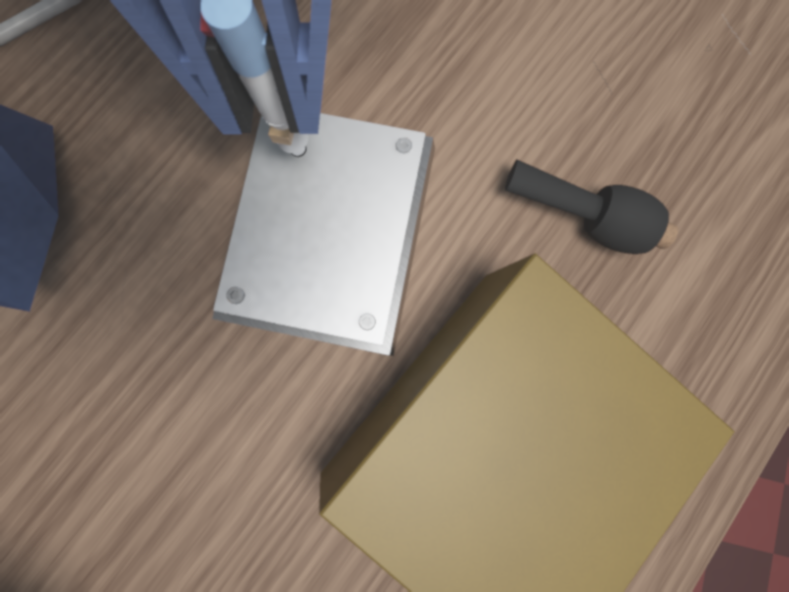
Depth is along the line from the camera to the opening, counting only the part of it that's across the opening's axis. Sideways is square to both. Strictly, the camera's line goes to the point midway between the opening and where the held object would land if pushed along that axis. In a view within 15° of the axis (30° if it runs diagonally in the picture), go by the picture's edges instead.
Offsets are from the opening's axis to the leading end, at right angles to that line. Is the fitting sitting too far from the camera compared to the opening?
No

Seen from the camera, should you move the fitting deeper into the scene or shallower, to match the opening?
Deeper
